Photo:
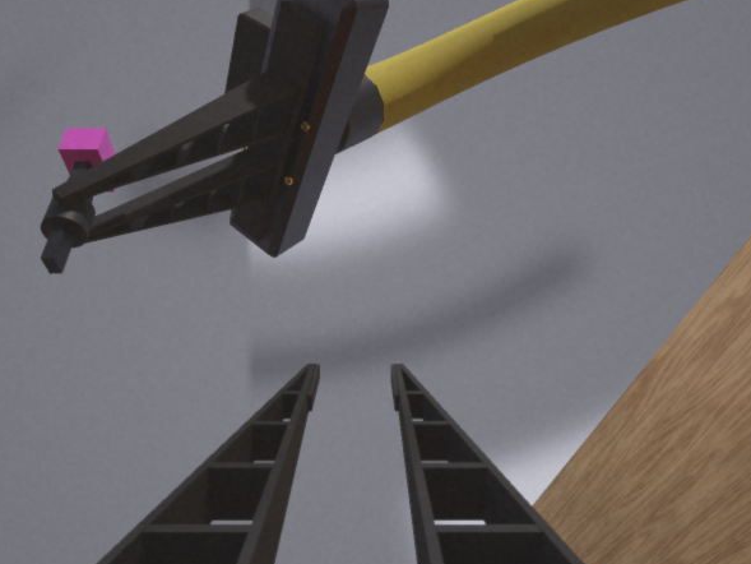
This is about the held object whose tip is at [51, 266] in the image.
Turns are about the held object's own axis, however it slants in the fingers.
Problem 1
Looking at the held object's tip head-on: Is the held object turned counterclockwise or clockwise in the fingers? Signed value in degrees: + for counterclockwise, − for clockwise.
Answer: 16
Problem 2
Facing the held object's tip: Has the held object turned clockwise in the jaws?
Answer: No
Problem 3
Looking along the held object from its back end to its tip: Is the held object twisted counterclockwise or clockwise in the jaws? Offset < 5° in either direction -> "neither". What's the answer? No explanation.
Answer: Clockwise
